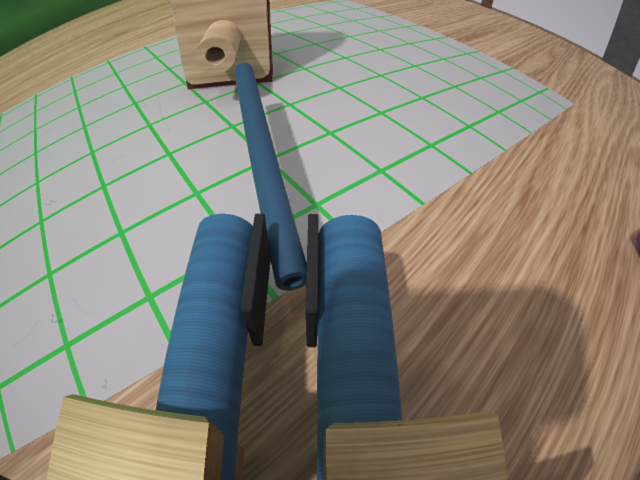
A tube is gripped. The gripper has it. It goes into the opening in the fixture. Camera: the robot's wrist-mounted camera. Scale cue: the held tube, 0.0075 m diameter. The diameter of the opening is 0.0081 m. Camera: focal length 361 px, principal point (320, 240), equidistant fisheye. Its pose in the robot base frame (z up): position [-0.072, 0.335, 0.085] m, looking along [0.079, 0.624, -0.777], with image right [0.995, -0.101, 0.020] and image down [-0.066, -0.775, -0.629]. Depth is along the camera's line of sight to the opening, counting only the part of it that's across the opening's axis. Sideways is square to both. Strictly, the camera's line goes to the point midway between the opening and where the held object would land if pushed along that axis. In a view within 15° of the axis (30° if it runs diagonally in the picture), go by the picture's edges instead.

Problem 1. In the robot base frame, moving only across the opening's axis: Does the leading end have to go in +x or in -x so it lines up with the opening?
-x
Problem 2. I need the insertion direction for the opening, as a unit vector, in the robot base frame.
[0.01, 1.00, 0.00]
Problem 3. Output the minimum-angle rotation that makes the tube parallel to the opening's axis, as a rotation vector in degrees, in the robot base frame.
[-2, 0, -10]
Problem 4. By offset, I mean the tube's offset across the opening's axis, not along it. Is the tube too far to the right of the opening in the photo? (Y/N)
Y
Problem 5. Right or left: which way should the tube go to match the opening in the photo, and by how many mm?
Left, 13.2 mm
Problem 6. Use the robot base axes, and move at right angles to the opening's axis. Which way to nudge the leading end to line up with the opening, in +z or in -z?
+z
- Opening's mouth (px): (215, 55)
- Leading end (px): (243, 70)
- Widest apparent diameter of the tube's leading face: 19 px
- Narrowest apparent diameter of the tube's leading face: 16 px
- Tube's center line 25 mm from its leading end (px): (250, 101)
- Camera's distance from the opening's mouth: 15.9 cm
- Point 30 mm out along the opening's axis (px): (202, 87)
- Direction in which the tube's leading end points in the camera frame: [-0.25, -0.78, 0.57]
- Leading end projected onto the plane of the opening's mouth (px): (245, 62)
